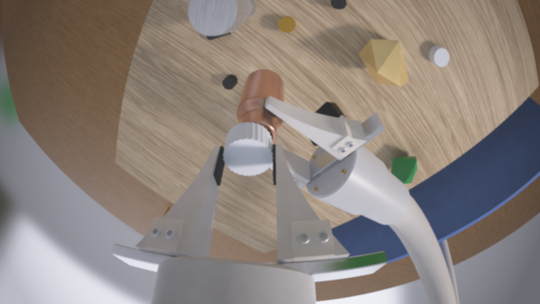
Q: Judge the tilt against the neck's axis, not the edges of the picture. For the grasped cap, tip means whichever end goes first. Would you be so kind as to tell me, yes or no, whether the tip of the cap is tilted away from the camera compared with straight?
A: Yes
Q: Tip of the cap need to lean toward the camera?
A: Yes
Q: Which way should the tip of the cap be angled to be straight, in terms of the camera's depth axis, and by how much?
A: Toward the camera, 8°
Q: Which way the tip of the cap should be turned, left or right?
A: It should be turned to the right.
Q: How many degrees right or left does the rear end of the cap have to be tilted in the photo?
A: 4° left.
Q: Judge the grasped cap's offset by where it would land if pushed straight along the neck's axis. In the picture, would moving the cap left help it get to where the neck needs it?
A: No
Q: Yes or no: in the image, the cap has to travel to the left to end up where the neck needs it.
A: No
